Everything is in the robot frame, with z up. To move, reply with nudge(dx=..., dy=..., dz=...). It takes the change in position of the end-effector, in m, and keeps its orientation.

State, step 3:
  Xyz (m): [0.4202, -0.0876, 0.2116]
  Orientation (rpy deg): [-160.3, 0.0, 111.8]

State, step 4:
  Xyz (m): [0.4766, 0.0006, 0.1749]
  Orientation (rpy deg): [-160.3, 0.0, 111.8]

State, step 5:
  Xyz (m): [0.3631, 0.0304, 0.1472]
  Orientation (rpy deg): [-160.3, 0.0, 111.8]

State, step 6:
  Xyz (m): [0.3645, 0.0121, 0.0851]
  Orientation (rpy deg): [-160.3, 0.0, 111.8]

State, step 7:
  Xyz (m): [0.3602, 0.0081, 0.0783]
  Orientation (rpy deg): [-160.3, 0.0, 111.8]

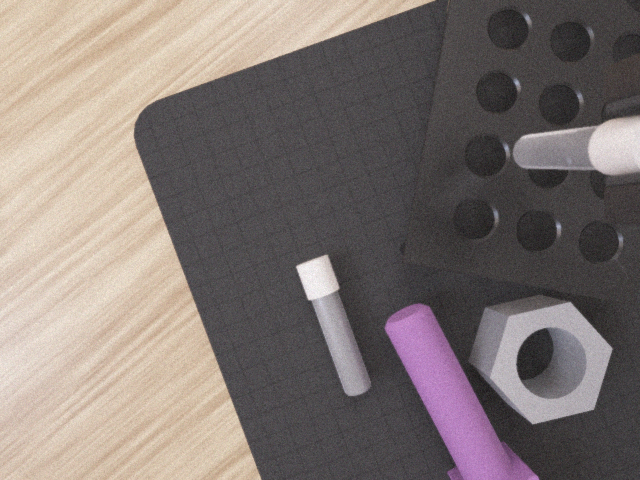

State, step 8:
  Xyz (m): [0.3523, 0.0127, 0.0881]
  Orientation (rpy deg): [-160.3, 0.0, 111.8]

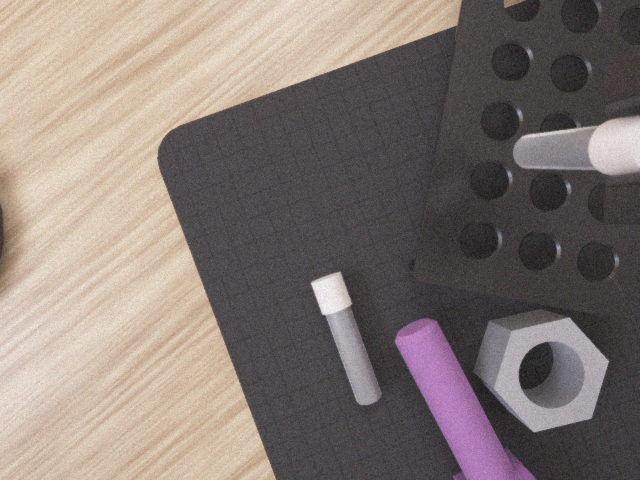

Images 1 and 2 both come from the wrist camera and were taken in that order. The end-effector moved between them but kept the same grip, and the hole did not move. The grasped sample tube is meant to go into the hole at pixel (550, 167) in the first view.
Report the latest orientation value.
[-160.3, 0.0, 111.8]

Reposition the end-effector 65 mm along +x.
nudge(dx=0.0650, dy=0.0000, dz=0.0000)
